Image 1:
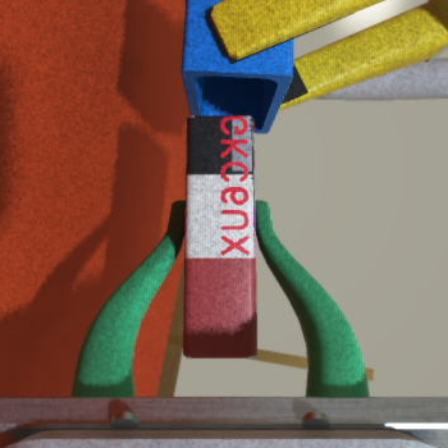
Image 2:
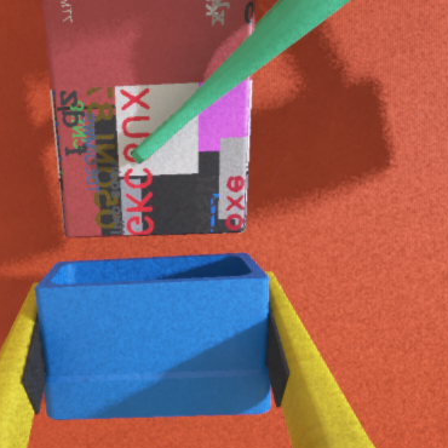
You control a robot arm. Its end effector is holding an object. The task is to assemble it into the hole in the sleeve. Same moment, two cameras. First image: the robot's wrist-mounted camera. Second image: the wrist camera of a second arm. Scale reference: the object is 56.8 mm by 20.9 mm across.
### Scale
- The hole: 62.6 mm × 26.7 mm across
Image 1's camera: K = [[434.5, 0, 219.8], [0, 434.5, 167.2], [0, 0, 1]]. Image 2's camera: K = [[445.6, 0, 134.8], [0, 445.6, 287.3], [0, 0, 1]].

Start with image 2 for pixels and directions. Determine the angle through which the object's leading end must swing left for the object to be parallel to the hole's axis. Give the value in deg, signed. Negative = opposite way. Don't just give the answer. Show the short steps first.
Leading end at (153, 228)
50 mm back along its center line: (149, 60)
If it were straight, that would be at (145, 62)
The difference has a component of 3.5 px right
At about 3.39 px/mm, that's 3.5 / 3.39 = 1.0 mm
Its tail end leans asin(1.0 / 50) = 1° that way, so its leading end points left
=> -1

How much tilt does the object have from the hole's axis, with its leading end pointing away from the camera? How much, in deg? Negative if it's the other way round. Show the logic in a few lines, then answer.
Leading end at (153, 228)
50 mm back along its center line: (149, 60)
If it were straight, that would be at (145, 62)
The difference has a component of 1.7 px towards the camera
At about 0.64 px/mm, that's 1.7 / 0.64 = 2.7 mm
Its tail end leans asin(2.7 / 50) = 3° that way, so its leading end points away from the camera
=> 3

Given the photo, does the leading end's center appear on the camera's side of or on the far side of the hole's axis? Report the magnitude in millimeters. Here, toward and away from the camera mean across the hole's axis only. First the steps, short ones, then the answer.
Image 2: leading end at (153, 228), hole at (150, 268)
Image 1: leading end at (220, 139), hole at (233, 108)
Let g be the gap along the axis, d the offset away from image 2's camera, and s the offset to the right in image 2
s ≈ 1.8 mm
In image 2 it looks 13.2 mm out along the axis: 0.97 g + 0.26 d = 13.2
In image 1 it looks -4.3 mm across the axis (right is positive): -1.0 d = -4.3
Solving: g = 12.5 mm, d = 4.3 mm
=> Far side, 4.3 mm

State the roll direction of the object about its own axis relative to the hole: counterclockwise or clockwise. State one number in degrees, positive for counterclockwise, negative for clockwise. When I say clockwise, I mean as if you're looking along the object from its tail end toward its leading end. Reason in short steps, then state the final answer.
Across its leading end, its midline runs from (71, 231) to (238, 225)
Matched to the hole, that would run from (71, 231) to (238, 226)
So it's rolled about 0°
=> 0
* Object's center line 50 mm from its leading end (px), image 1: (220, 278)
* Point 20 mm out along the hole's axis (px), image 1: (230, 160)
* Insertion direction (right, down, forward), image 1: [0.05, -0.98, 0.17]
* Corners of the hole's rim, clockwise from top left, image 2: (64, 263), (238, 254), (255, 275), (47, 284)
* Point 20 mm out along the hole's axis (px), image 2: (147, 207)
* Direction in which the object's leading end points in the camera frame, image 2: [0.04, 0.94, 0.35]
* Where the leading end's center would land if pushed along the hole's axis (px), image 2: (155, 265)
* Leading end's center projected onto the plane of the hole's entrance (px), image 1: (222, 106)
